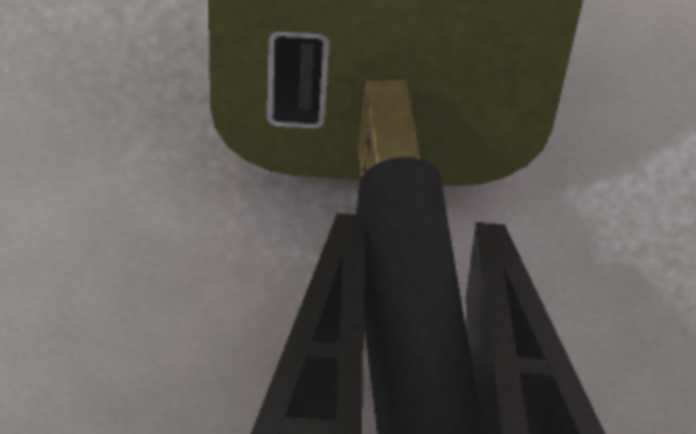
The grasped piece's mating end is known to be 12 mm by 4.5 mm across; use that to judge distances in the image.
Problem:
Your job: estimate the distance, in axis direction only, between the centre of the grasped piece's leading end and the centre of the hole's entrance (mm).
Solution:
3
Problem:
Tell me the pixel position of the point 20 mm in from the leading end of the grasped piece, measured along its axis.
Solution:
(404, 270)
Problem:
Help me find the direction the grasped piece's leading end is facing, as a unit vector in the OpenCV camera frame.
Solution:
[-0.04, -0.83, 0.56]
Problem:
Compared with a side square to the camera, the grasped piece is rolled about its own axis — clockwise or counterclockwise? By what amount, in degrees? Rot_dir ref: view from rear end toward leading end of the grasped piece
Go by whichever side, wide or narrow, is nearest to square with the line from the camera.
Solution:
10° clockwise
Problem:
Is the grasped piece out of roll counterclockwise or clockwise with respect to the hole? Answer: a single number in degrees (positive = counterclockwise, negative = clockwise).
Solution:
0
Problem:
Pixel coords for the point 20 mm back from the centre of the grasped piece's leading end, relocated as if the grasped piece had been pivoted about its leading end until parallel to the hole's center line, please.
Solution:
(376, 253)
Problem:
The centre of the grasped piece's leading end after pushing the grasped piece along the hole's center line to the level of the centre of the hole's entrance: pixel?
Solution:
(382, 97)
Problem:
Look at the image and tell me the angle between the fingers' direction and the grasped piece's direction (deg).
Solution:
25
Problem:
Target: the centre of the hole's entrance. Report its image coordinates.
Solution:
(297, 81)
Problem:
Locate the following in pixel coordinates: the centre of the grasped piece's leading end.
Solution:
(381, 114)
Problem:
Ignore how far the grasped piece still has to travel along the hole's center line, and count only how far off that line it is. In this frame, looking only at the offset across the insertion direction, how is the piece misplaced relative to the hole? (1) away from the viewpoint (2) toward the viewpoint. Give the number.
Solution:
1
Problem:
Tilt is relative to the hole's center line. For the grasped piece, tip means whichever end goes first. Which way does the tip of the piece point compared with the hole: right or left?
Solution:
Left
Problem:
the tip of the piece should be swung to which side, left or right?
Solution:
right
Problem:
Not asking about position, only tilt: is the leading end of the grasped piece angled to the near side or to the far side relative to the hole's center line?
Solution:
near side
